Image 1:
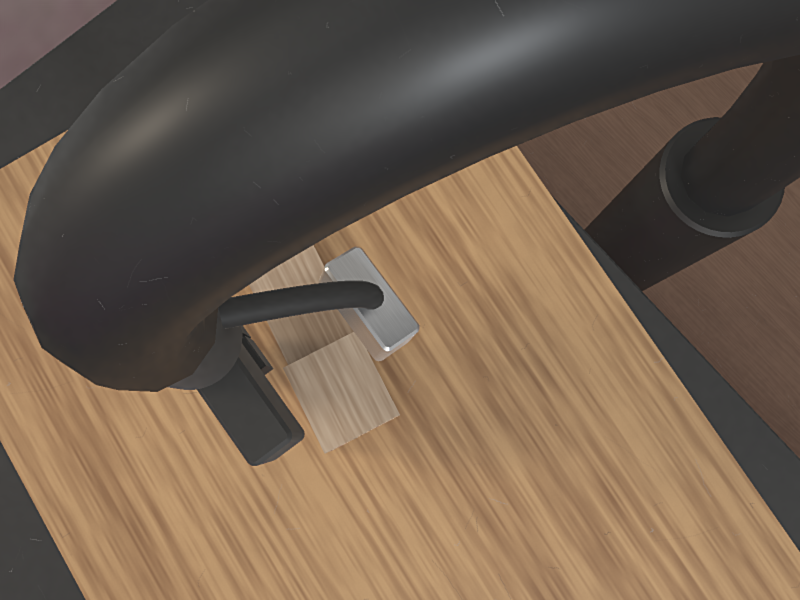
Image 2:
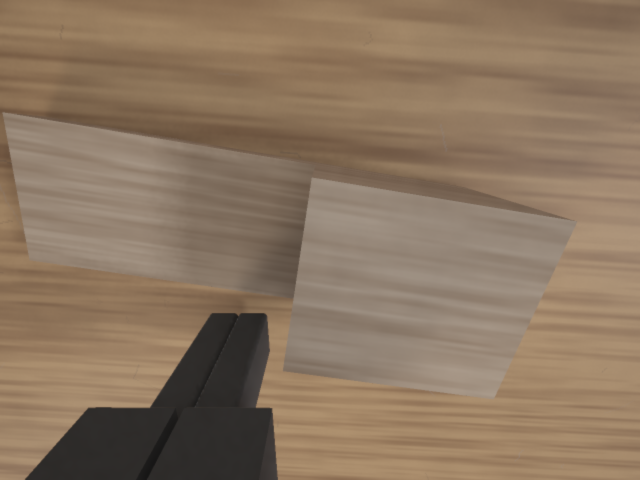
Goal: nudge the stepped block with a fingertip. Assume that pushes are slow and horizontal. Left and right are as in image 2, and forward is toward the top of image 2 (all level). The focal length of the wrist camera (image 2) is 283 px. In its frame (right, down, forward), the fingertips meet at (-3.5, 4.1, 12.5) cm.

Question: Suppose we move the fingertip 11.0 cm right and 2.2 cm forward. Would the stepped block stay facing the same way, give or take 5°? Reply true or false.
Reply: false

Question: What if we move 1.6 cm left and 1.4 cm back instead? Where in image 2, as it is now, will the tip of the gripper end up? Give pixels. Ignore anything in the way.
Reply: (209, 358)

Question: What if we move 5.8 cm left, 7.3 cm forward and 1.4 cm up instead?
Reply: (24, 166)
